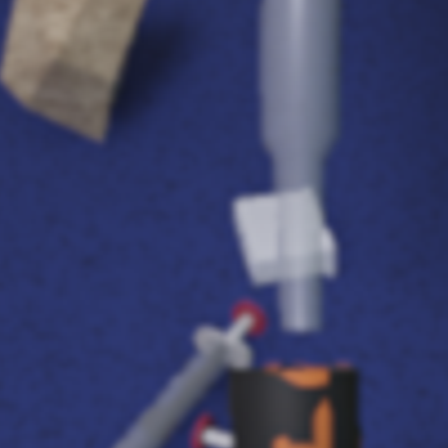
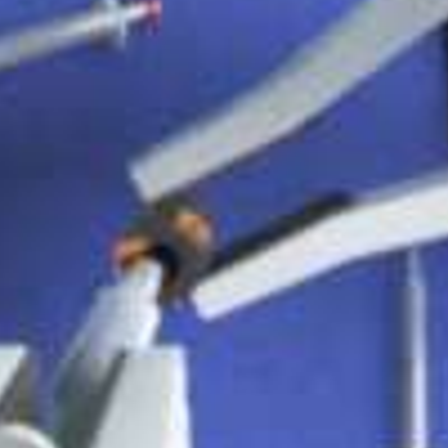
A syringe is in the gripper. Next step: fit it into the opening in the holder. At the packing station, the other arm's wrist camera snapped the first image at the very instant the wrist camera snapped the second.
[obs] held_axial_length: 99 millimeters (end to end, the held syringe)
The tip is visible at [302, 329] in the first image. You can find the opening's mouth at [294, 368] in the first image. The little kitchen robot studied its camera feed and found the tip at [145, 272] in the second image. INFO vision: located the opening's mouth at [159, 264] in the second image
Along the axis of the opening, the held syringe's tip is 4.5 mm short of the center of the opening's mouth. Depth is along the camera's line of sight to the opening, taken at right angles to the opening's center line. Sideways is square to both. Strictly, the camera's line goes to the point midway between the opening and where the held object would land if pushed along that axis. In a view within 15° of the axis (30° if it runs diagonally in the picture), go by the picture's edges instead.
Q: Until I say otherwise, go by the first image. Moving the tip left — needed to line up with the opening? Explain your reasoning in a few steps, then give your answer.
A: Tip at [302, 329], opening at [294, 368]
Gap along the axis ≈ 4.5 mm
Pushed straight in, it lands at [302, 367]
Its miss has a component of 8.6 px right
Scale that way ≈ 8.55 px/mm
Offset = 8.6 / 8.55 = 1.0 mm
So: yes
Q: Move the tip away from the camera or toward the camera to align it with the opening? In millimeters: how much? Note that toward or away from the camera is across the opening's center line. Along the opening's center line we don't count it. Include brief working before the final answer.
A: The first image: tip at [302, 329], opening at [294, 368]
The second image: tip at [145, 272], opening at [159, 264]
Let g be the gap along the axis, d the offset away from the first image's camera, and s the offset to the right in the first image
s ≈ 1.0 mm
In the first image it looks 4.6 mm out along the axis: 1.0 g + 0.05 d = 4.6
In the second image it looks 2.1 mm out along the axis: 0.3 g + 0.84 d - 0.46 s = 2.1
Solving: g = 4.5 mm, d = 1.4 mm
So: toward, 1.4 mm
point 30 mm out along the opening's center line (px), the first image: [292, 110]
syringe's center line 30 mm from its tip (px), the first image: [301, 75]
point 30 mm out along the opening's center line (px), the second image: [133, 321]
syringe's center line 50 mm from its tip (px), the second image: [91, 385]
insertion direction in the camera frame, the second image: [0.00, -0.23, 0.97]
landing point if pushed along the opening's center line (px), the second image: [148, 264]
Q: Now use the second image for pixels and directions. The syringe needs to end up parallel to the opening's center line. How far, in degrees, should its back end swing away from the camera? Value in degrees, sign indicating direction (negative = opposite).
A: 0
